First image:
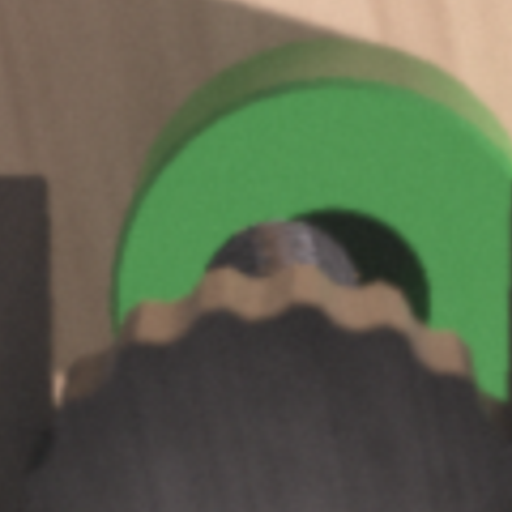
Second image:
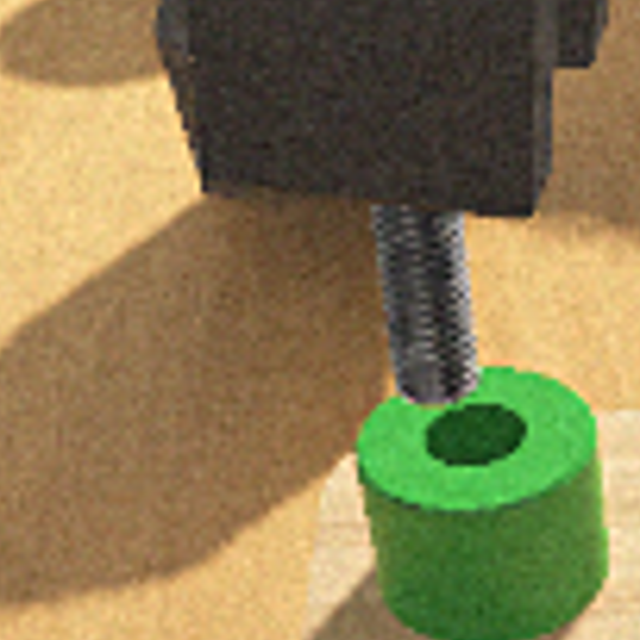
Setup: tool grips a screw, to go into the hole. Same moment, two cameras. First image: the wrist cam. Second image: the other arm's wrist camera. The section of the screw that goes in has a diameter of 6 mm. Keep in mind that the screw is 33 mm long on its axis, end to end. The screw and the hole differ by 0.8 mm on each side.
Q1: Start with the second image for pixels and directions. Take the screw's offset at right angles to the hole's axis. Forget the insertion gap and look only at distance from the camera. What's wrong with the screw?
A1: Too close to the camera.
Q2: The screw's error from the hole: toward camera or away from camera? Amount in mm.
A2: Toward camera, 1.5 mm.
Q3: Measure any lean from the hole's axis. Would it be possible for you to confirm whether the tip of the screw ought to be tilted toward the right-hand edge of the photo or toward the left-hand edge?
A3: It ought to be tilted toward the right-hand edge.
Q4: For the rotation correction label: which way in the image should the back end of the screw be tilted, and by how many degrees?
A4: Left, 2°
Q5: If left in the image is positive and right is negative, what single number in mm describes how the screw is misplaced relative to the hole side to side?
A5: +2.0 mm
